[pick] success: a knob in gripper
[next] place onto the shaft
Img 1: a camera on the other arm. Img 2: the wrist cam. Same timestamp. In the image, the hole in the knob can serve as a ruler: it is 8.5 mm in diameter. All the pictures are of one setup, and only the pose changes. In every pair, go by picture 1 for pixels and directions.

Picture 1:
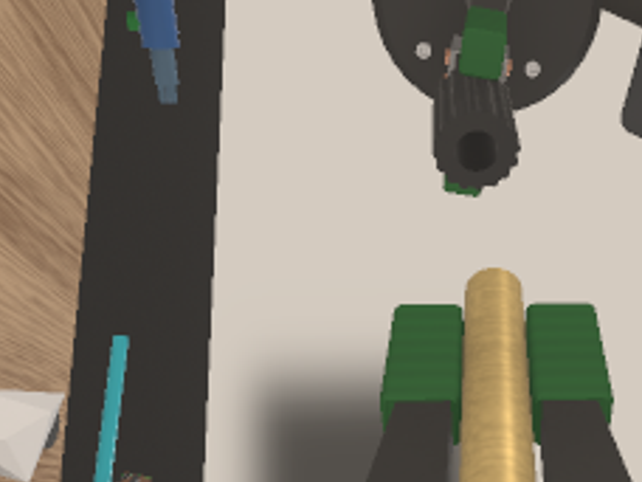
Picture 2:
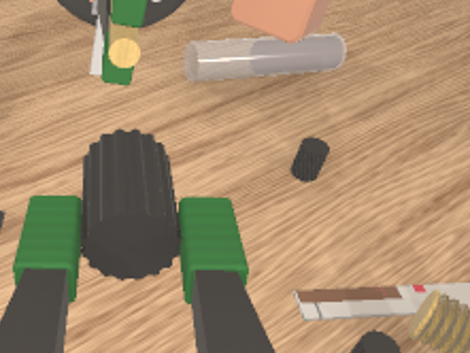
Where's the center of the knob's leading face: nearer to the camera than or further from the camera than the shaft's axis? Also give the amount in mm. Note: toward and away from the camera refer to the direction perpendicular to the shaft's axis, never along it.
0.4 mm nearer
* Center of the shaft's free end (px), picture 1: (493, 291)
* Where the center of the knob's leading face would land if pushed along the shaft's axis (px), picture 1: (474, 289)
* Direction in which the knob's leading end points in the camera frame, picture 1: [0.06, 0.65, -0.76]

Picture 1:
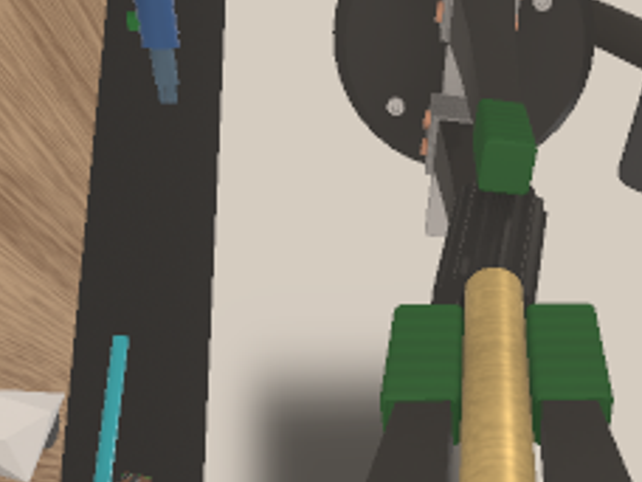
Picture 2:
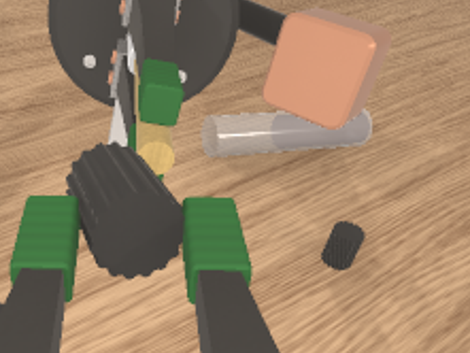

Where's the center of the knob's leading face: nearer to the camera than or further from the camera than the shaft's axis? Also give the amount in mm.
10.0 mm further
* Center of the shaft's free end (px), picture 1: (493, 291)
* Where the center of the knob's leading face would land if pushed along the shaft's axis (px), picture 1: (482, 345)
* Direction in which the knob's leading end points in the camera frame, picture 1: [-0.14, 0.79, -0.59]

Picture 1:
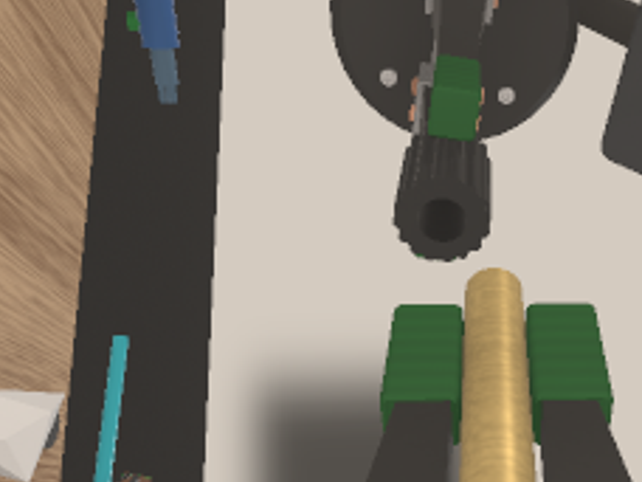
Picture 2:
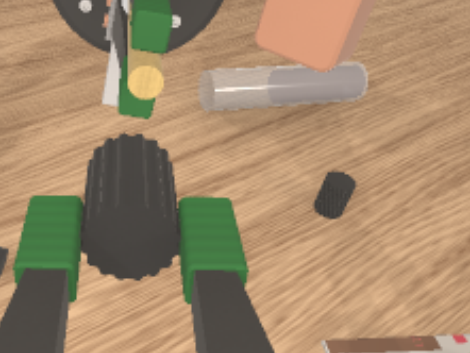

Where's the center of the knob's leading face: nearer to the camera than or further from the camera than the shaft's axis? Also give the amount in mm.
2.6 mm further
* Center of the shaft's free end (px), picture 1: (493, 291)
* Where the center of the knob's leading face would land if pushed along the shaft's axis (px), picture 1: (435, 303)
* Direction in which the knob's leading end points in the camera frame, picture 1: [0.00, 0.62, -0.78]

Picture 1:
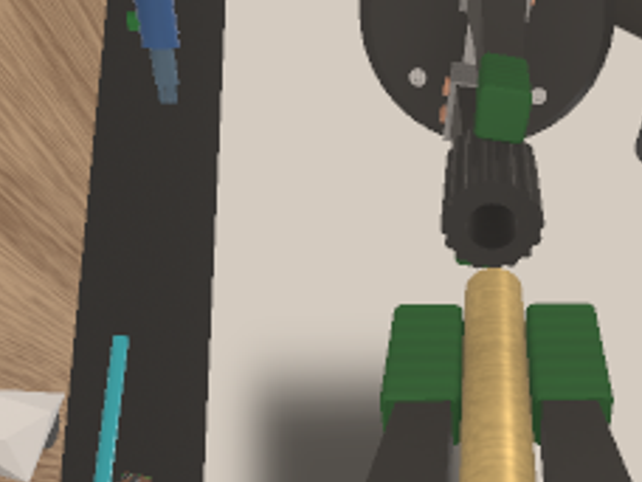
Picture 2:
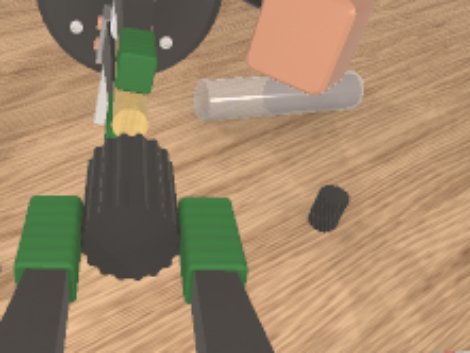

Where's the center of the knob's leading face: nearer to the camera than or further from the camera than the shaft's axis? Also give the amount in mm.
0.0 mm
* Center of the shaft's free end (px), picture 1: (493, 291)
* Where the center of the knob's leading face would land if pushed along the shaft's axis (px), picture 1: (493, 291)
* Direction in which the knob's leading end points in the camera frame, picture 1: [0.00, 0.62, -0.78]

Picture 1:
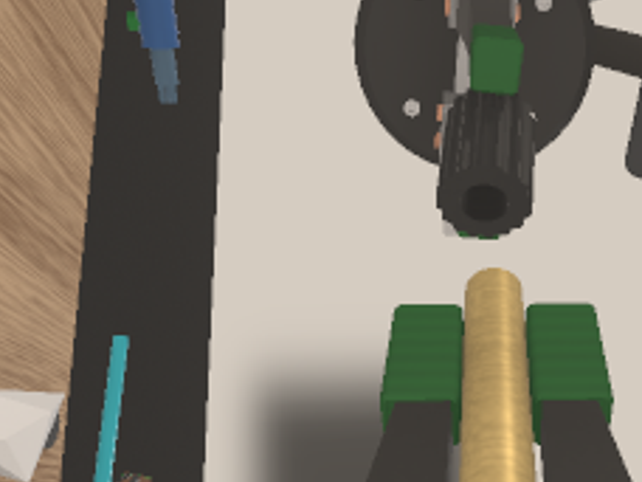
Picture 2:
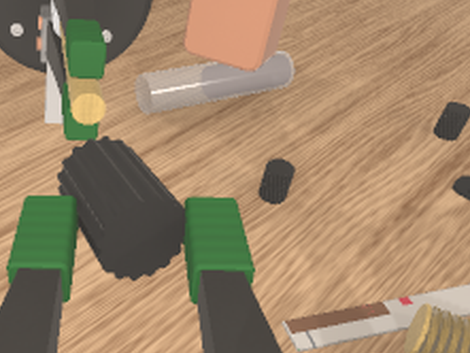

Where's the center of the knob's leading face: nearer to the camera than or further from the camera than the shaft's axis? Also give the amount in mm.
0.4 mm further
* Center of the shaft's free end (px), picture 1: (493, 291)
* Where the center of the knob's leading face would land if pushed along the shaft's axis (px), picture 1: (484, 293)
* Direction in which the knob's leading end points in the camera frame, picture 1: [-0.05, 0.80, -0.60]
